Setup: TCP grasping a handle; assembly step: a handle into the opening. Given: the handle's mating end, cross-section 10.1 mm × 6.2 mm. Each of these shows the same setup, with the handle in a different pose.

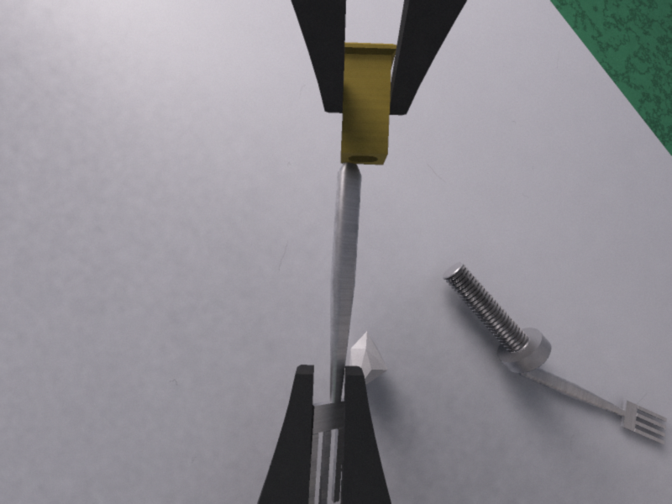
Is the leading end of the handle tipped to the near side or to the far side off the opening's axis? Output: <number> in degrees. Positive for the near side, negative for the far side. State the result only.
0
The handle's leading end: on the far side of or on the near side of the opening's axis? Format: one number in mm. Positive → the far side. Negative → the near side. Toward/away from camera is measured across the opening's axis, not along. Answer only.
+4.2
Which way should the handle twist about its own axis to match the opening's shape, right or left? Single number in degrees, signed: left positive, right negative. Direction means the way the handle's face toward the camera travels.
+30
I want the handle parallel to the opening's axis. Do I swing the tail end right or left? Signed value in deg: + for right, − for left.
+1
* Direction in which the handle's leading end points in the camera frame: [0.06, -1.00, 0.03]

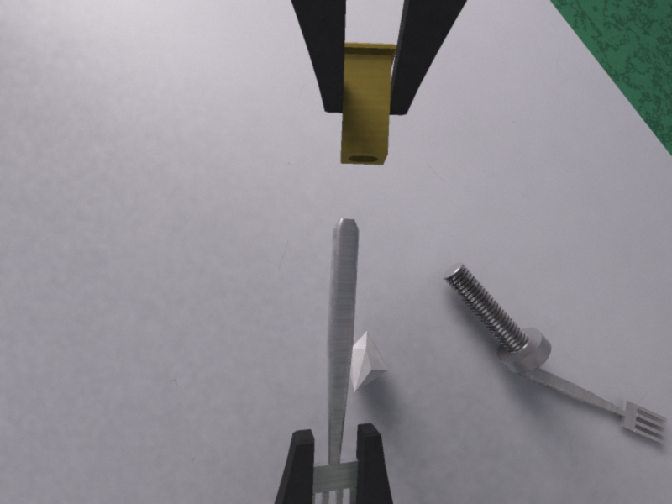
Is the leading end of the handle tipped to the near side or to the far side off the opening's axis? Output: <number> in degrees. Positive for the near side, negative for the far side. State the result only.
+3
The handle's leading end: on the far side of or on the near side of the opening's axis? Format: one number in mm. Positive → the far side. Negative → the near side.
-1.3
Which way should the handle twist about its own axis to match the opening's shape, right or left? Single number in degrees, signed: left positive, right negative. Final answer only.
+16
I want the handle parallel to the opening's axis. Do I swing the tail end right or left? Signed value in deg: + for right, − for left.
+1
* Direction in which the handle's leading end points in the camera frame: [0.05, -1.00, -0.02]

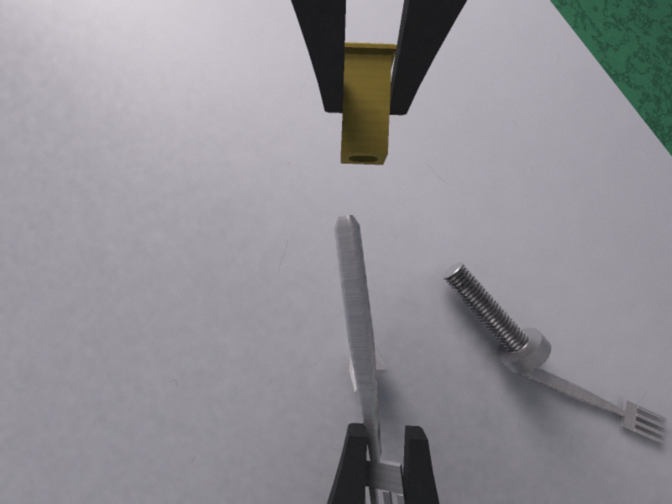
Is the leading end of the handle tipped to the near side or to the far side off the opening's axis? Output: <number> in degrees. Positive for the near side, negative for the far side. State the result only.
+2
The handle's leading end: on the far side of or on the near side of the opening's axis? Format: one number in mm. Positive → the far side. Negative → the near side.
-0.7
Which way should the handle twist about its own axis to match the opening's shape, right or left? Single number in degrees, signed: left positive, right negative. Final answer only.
-26
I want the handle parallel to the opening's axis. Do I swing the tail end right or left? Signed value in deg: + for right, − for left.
-9
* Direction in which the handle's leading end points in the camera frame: [-0.12, -0.99, 0.01]

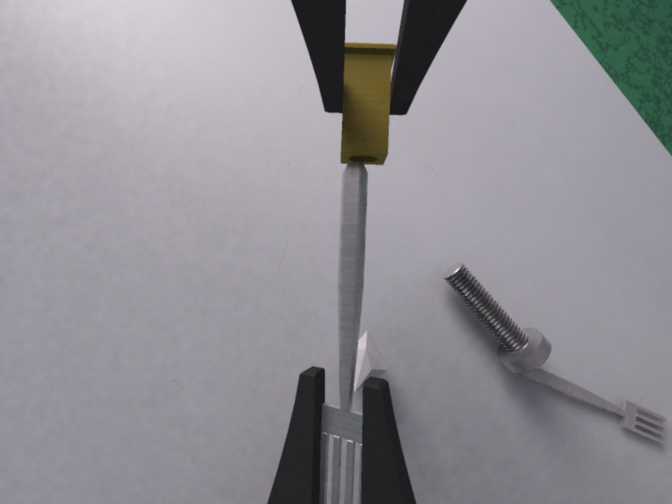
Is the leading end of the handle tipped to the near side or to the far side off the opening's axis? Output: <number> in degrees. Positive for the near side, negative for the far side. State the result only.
0
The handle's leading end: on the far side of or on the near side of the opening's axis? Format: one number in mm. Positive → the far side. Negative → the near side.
-0.6
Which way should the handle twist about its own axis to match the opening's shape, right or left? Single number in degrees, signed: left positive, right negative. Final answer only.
-26
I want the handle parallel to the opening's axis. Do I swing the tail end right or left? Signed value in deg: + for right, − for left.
0
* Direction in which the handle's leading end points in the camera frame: [0.04, -1.00, 0.03]

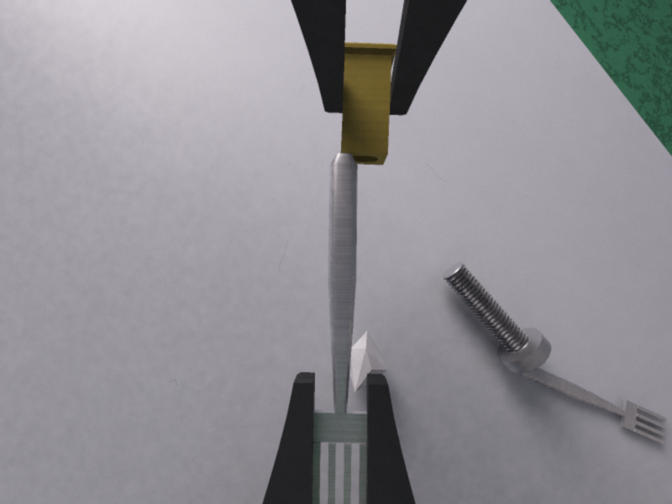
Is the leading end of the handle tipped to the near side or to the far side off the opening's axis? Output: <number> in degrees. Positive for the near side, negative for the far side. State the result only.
0
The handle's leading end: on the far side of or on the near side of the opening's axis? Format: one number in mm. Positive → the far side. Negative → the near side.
-5.2
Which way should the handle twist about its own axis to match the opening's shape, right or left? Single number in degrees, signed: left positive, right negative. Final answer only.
0
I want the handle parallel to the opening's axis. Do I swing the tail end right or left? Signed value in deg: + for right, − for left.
-2
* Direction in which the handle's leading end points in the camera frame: [0.01, -1.00, 0.04]

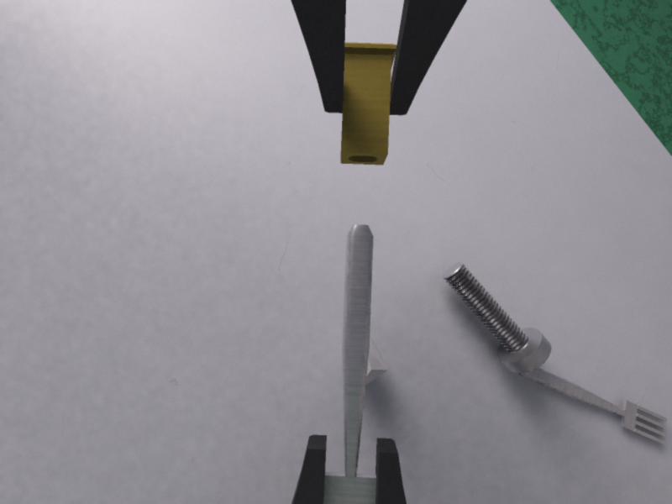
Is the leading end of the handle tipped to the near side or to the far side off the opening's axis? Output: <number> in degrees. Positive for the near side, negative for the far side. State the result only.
0
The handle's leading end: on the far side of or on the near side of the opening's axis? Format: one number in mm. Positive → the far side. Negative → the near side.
0.0
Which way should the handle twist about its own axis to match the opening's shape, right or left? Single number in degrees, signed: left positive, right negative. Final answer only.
0
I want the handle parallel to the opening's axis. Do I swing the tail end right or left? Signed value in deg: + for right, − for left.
0
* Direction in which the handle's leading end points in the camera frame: [0.04, -1.00, 0.04]

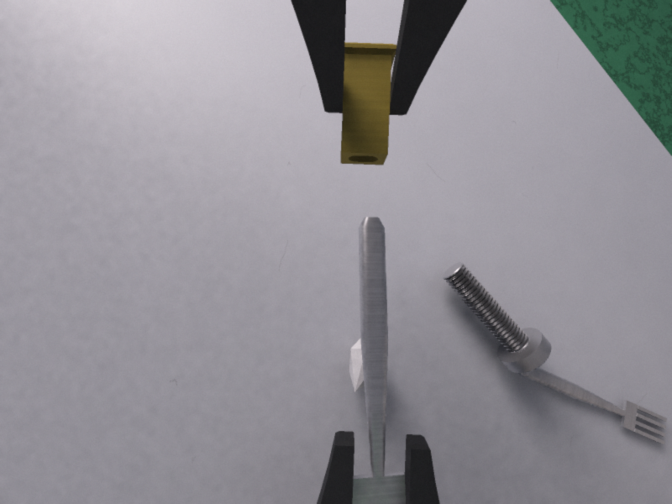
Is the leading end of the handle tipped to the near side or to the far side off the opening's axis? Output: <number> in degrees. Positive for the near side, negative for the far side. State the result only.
-5
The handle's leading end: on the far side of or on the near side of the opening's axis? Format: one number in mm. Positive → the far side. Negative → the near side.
+3.5
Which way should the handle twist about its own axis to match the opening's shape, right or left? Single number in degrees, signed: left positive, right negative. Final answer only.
+8
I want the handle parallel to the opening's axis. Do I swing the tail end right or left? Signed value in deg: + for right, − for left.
-4
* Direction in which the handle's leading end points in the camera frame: [-0.01, -0.99, 0.13]

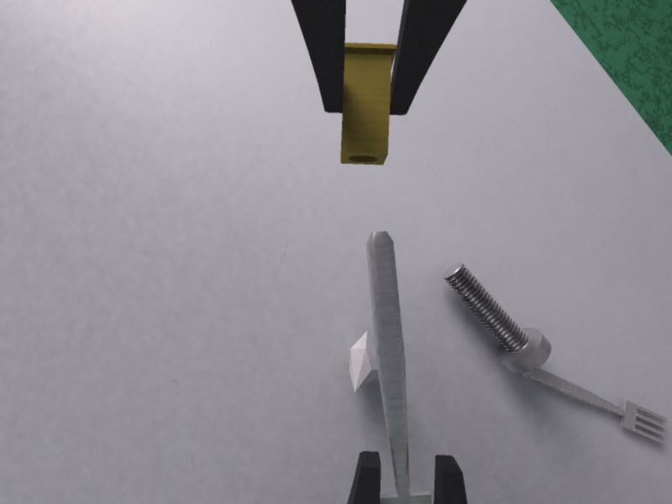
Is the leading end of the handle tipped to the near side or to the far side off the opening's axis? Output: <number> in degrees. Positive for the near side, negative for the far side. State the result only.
-2
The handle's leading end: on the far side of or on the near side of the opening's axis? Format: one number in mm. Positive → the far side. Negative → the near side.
-1.8
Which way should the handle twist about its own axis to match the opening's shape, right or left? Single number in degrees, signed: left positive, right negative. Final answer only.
0
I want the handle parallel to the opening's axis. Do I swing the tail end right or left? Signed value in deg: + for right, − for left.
-7
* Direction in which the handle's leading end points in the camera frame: [-0.08, -0.99, 0.08]
